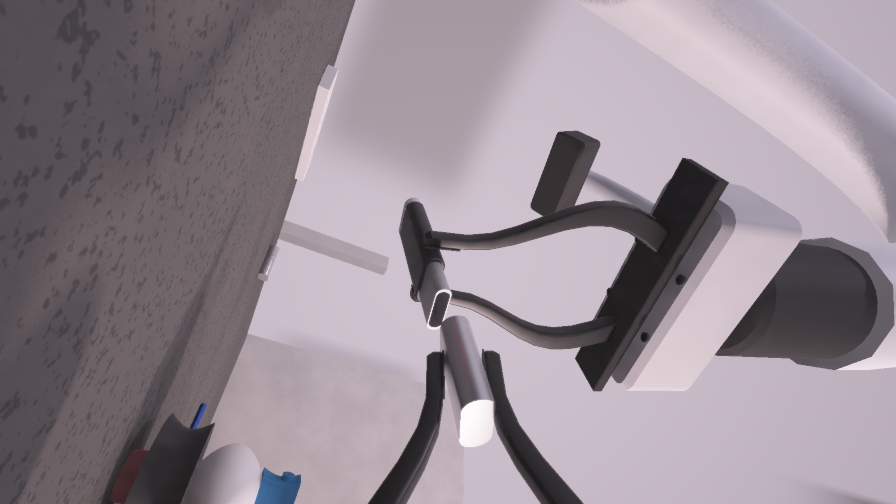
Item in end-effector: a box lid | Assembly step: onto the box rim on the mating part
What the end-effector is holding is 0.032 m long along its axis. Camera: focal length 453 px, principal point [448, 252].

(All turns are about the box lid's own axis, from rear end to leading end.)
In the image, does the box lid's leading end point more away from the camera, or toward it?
away
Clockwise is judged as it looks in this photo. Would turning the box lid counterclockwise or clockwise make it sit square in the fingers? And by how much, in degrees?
counterclockwise, 1°
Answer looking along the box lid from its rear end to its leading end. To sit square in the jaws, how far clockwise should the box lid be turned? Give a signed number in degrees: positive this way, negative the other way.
-1
